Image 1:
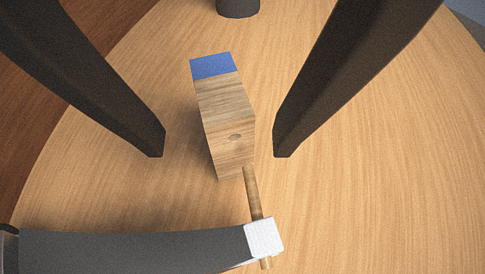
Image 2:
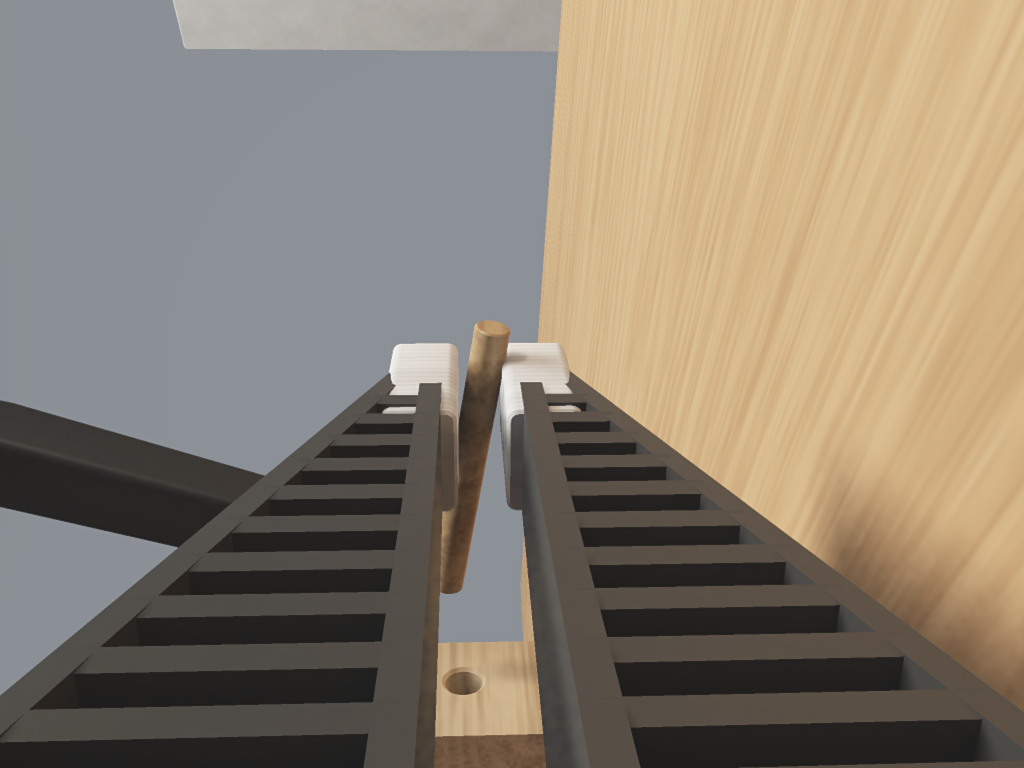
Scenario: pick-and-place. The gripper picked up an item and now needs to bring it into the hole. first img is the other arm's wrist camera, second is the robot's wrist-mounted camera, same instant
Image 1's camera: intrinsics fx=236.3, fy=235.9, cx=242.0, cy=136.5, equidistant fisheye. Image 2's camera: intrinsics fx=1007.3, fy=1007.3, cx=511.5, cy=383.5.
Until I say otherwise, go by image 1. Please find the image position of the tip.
[247, 166]

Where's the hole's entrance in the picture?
[234, 138]

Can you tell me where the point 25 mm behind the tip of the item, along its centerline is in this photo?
[256, 213]

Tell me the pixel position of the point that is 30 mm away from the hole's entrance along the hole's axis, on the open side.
[249, 185]

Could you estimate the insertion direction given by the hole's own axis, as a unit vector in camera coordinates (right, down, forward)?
[-0.27, -0.80, 0.54]

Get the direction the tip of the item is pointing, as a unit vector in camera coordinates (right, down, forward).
[-0.17, -0.90, 0.41]

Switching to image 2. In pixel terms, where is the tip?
[447, 584]

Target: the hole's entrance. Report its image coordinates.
[463, 680]

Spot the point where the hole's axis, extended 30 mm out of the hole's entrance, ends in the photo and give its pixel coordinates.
[462, 544]

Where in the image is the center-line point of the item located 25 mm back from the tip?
[467, 471]

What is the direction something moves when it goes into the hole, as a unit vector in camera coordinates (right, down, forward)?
[-0.01, 0.93, 0.37]

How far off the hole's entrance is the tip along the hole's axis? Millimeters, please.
20 mm

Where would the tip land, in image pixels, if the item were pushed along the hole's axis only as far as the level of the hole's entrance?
[448, 675]

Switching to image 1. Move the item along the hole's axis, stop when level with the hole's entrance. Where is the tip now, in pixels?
[237, 134]

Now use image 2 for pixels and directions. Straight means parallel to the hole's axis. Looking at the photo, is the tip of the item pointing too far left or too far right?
It's pointing too far left.

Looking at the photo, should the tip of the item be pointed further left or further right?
It should be pointed further right.

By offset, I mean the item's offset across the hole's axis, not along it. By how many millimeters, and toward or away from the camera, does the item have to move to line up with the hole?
2 mm toward the camera.

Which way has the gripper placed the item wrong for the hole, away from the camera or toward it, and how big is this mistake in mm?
Away from the camera, 2 mm.

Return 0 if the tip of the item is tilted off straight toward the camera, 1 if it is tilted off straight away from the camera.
1

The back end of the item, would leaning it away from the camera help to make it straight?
Yes
